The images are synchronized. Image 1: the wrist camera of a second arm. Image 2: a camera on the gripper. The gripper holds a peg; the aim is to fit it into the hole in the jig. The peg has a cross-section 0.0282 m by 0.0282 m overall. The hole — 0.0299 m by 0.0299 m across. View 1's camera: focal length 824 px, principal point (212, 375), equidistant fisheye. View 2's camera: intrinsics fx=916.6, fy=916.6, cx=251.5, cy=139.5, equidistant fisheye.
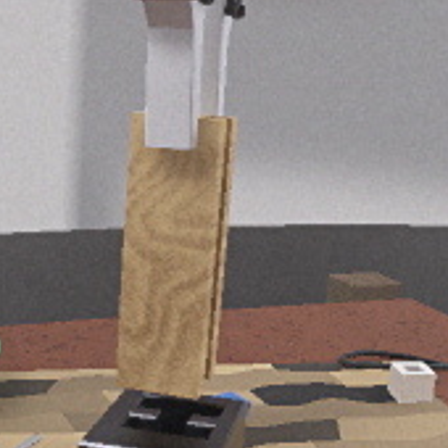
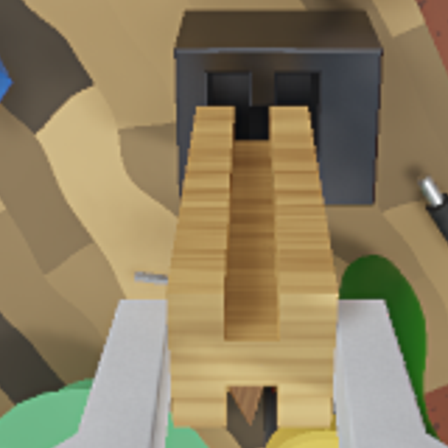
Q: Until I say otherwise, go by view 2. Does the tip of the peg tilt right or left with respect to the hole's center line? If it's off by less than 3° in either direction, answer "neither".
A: neither

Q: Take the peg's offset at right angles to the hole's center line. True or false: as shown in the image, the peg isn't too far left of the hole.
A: False

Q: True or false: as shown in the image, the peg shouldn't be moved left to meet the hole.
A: True

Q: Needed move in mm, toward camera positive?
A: 3.7 mm

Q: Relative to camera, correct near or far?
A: Near

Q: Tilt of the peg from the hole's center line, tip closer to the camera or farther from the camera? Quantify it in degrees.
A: Farther, 1.3°

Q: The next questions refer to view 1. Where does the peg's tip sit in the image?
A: (167, 378)

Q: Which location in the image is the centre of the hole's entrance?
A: (173, 415)

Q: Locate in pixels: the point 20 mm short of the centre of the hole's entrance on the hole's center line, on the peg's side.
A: (176, 361)

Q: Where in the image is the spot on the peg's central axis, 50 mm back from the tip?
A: (177, 237)

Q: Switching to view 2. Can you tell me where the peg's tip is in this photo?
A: (252, 158)

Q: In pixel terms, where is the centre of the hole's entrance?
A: (262, 126)

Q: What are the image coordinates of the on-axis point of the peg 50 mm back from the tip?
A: (252, 250)

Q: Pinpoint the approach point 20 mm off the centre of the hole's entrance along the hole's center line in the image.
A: (263, 157)

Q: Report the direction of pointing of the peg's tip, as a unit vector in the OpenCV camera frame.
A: [0.00, -0.37, 0.93]

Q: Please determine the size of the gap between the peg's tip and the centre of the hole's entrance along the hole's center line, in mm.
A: 12.3 mm

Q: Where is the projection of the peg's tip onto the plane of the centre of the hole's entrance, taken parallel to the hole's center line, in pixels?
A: (252, 139)

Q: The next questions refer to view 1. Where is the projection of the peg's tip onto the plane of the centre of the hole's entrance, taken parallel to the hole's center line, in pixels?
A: (165, 410)

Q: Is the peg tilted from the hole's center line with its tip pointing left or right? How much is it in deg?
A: Left, 1.3°
